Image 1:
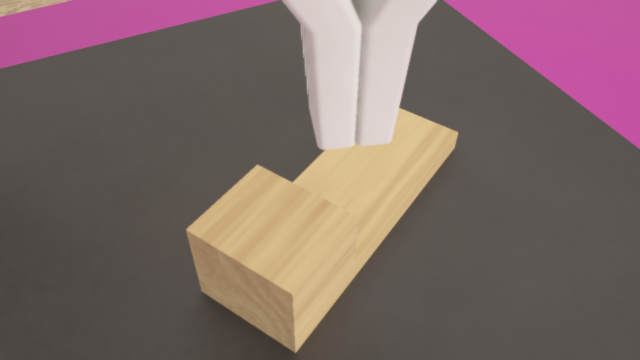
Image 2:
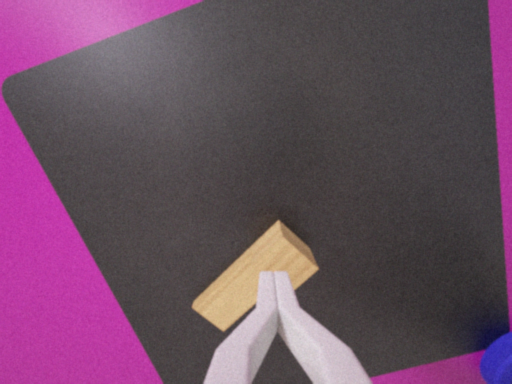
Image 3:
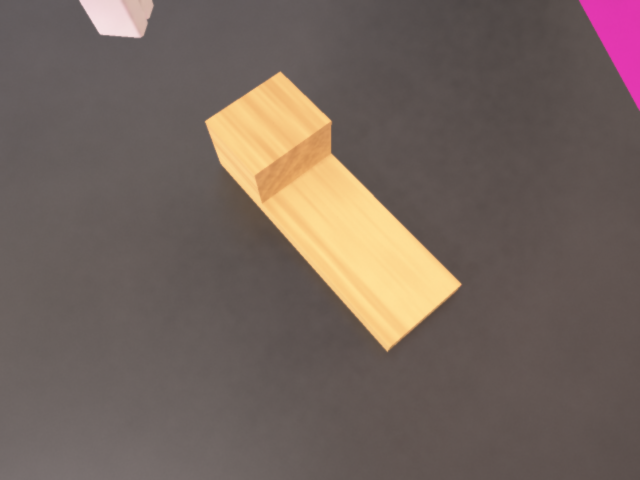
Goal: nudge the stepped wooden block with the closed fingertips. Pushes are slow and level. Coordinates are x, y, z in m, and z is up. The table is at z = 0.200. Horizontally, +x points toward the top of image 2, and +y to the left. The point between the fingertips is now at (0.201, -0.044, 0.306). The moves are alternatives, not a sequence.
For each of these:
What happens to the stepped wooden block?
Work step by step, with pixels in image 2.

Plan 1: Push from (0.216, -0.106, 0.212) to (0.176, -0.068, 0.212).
Center of mass: (264, 270)
Path: (336, 202) to (290, 244)
The line of the push goes through the center of mass.
That leaves almost no lever to turn it.
Answer: It slides along with almost no turn.

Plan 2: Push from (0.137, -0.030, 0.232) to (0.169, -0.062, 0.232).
Center of mass: (264, 270)
Path: (250, 294) to (287, 262)
The line of the push goes through the center of mass.
That leaves almost no lever to turn it.
Answer: It slides along with almost no turn.
